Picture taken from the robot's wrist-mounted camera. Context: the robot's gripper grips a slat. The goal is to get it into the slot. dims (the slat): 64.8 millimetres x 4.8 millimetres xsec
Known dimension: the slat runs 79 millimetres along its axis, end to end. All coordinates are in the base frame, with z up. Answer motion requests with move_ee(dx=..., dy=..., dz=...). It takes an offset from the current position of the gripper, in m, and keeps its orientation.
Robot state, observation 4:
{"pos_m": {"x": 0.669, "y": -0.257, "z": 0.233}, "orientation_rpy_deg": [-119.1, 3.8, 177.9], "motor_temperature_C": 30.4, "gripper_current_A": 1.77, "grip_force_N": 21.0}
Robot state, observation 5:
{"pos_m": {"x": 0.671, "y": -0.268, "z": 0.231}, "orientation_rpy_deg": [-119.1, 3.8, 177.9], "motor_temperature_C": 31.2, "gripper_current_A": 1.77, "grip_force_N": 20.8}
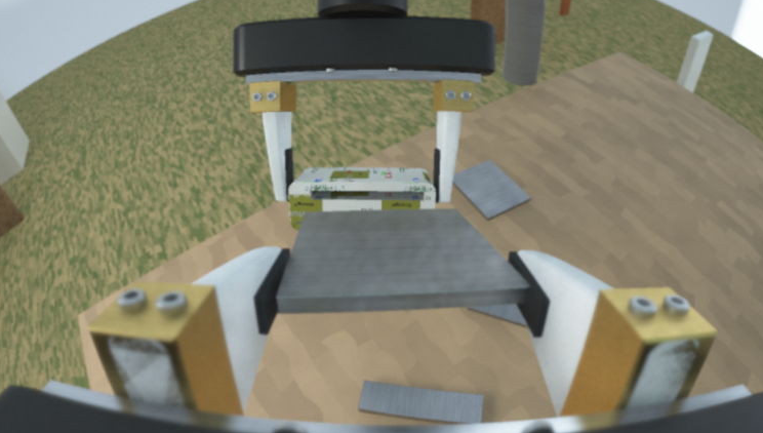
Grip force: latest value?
20.8 N

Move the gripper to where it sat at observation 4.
move_ee(dx=-0.002, dy=0.011, dz=0.002)

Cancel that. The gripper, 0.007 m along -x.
move_ee(dx=-0.007, dy=0.000, dz=0.000)
